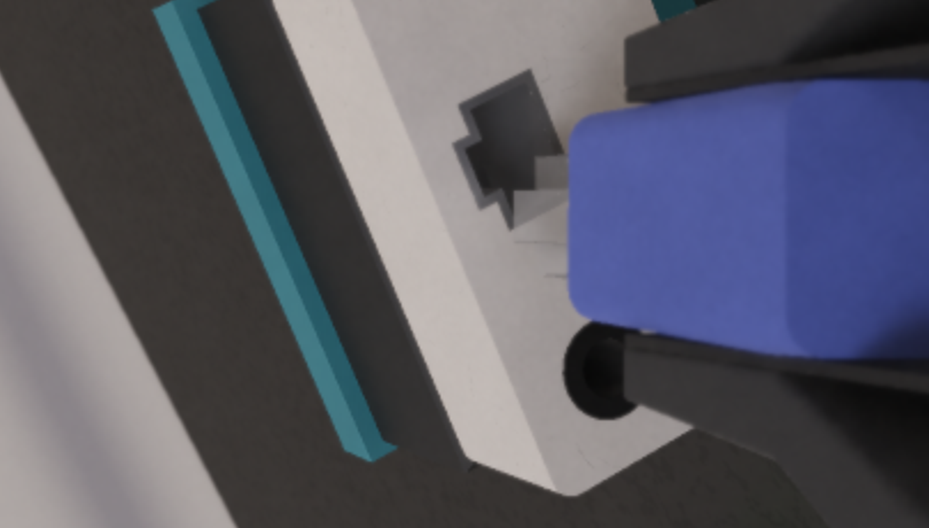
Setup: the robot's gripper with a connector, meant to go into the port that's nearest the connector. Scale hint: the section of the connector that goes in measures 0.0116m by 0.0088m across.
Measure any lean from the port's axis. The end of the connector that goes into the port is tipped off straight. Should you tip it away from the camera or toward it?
toward
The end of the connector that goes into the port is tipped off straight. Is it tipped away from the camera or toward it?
away
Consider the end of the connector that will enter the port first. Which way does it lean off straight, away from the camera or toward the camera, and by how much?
Away from the camera, 10°
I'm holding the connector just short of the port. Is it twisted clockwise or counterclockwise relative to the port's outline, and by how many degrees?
Clockwise, 25 degrees.
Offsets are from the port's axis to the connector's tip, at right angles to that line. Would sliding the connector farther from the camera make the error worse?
Yes
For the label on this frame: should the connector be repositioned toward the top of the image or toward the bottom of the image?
Top
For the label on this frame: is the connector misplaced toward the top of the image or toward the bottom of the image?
Bottom
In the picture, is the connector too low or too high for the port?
It's too low in the picture.
